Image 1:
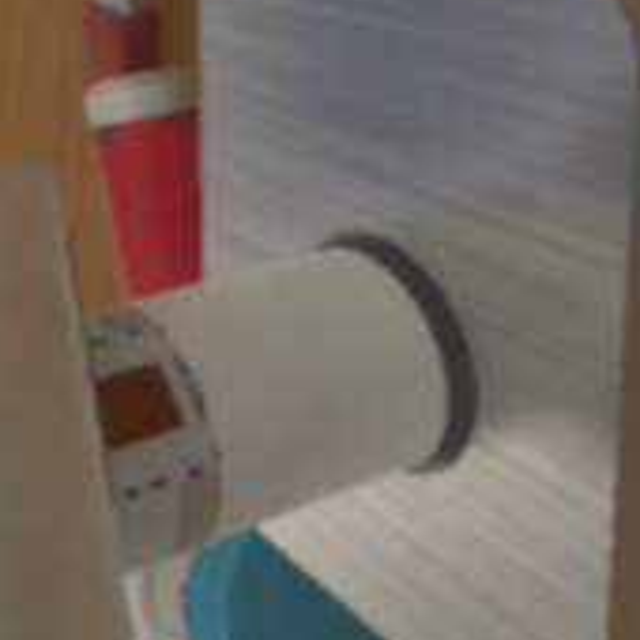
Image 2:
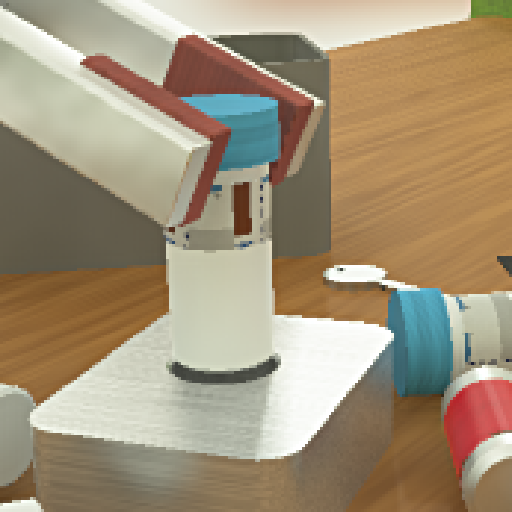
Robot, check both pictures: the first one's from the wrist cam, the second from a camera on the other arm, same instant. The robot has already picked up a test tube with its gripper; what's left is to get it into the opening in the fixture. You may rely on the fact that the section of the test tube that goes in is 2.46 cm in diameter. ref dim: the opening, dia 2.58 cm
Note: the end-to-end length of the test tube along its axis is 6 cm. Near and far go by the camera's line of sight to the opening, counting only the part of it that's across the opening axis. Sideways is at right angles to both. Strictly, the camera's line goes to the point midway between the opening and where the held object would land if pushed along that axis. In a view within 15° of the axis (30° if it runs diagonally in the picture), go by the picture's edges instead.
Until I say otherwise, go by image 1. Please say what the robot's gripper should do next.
It's lined up and straight, so guide it straight in.
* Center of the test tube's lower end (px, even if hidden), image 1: (368, 354)
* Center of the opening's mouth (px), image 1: (380, 350)
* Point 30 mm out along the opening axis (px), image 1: (161, 420)
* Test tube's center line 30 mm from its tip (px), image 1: (146, 425)
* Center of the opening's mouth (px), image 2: (223, 362)
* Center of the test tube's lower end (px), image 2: (223, 355)
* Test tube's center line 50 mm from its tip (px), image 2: (214, 149)
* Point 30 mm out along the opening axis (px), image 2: (218, 242)
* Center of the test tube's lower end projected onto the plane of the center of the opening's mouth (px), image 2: (223, 362)
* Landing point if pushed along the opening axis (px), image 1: (380, 350)
